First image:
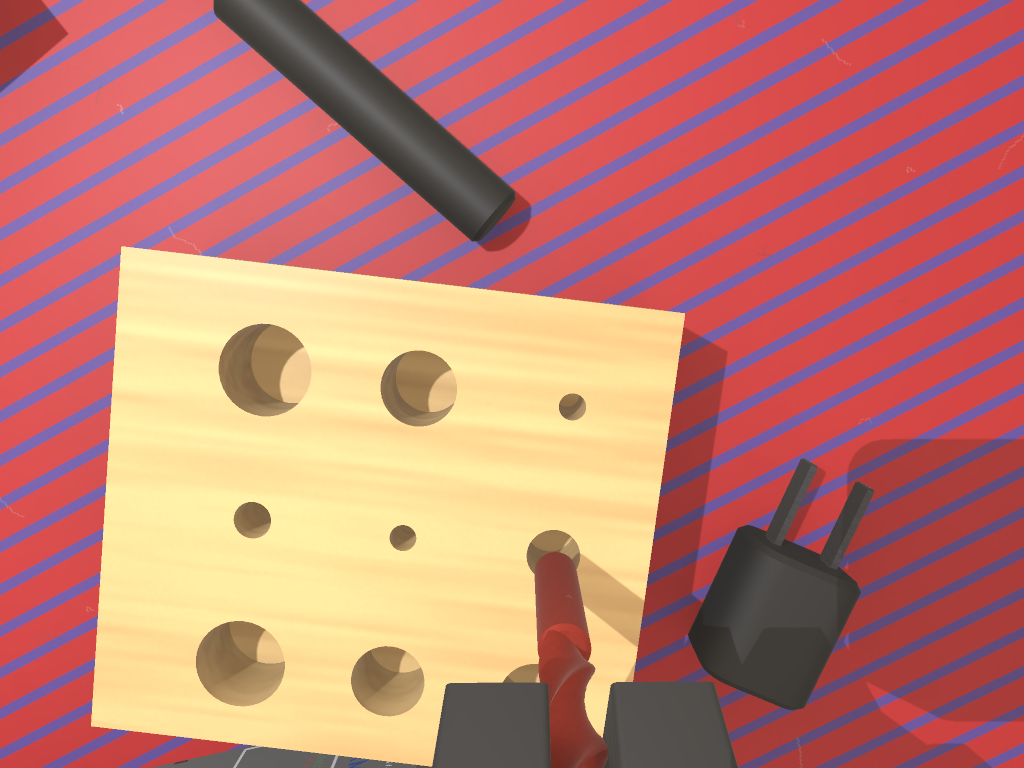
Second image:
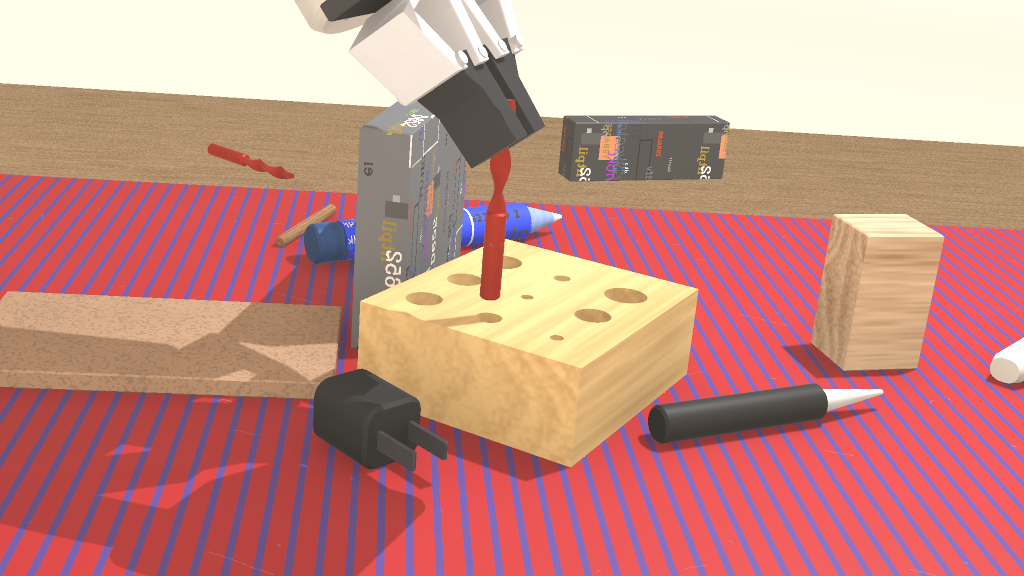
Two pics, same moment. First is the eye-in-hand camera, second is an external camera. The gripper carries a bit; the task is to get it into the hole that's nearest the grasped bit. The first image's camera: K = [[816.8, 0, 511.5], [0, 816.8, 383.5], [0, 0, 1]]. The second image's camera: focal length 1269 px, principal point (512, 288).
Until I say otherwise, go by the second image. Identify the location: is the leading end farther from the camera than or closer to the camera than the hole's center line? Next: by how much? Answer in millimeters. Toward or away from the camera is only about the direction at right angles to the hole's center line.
0.0 mm
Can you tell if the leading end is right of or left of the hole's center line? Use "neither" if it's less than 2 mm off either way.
neither
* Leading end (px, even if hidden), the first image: (555, 571)
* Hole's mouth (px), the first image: (553, 556)
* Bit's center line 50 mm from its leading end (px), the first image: (573, 726)
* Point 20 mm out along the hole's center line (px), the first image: (558, 597)
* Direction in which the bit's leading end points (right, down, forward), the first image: [0.01, -0.11, 0.99]
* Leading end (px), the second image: (489, 297)
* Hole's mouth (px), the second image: (488, 317)
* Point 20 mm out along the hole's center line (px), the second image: (492, 263)
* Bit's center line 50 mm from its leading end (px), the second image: (500, 157)
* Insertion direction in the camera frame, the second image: [-0.08, 0.94, 0.34]
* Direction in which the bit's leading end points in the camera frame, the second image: [-0.08, 0.94, 0.34]
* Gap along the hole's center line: 7.5 mm
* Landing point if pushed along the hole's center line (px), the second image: (488, 317)
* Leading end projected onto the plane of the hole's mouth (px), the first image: (553, 556)
